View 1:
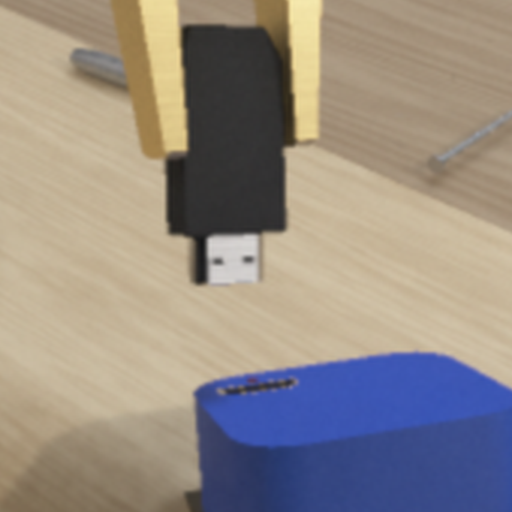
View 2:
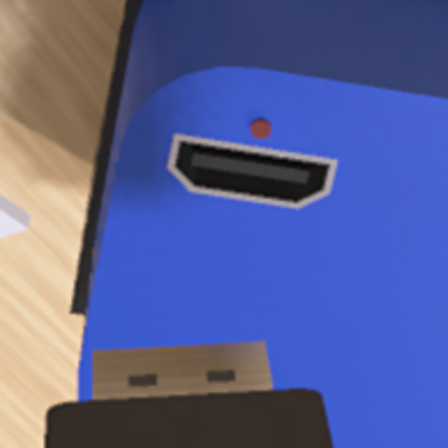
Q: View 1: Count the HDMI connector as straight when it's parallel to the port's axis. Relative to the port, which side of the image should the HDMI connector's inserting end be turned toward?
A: Right
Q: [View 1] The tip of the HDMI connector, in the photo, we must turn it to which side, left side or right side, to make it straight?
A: right
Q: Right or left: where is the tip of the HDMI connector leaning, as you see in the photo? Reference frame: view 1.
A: left
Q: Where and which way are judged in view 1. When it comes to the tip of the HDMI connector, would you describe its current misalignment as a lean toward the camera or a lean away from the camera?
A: Toward
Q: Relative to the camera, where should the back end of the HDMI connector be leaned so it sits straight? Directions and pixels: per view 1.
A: Toward the camera
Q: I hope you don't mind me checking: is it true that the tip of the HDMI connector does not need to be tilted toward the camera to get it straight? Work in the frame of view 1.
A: Yes
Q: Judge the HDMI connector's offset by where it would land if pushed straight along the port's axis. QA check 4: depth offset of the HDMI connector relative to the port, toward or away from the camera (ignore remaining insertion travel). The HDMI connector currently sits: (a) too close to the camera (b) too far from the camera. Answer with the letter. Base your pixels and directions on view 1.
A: a
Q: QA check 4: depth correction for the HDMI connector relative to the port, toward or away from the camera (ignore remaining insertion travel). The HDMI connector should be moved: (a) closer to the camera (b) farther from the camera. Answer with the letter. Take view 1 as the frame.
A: b
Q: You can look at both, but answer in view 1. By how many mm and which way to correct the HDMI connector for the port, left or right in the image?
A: 4.2 mm right
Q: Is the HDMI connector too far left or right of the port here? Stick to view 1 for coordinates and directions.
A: left
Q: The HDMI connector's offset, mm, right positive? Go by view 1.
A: -4.2 mm
